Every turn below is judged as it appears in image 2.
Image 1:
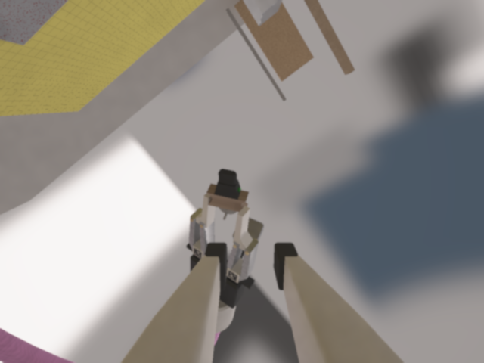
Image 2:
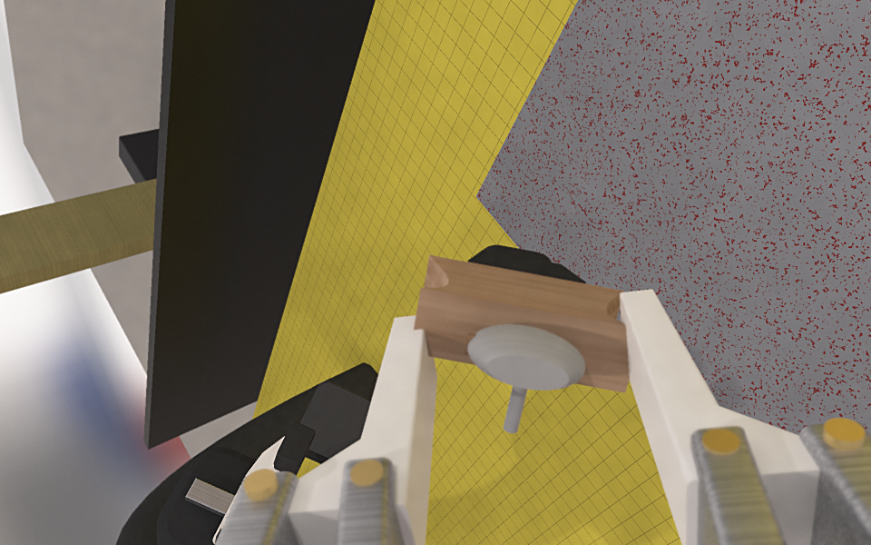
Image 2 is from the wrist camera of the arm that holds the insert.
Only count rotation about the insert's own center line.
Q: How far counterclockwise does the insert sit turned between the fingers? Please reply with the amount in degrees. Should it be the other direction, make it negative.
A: -18
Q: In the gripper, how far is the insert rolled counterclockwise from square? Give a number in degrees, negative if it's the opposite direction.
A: -18
